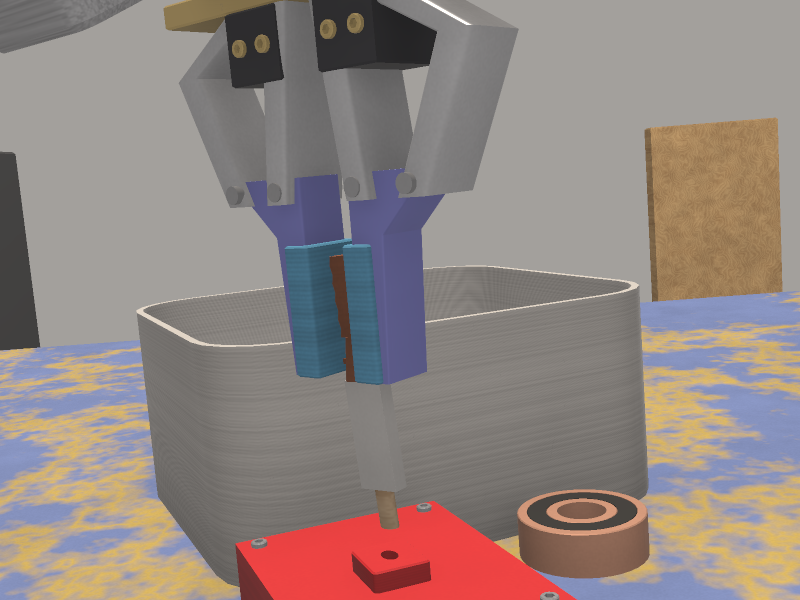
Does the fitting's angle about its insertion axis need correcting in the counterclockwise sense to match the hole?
No.
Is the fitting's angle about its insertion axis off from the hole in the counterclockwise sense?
Yes.
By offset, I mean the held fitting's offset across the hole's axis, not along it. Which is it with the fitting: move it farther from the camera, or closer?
Move it farther from the camera, 1.5 mm.
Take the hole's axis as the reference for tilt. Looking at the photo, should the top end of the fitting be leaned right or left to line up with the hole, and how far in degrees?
Right, 4°
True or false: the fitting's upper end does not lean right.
true
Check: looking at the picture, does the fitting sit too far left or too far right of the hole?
Too far right
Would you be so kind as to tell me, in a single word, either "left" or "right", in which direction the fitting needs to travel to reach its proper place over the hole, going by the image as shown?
left
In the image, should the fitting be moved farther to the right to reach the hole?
No
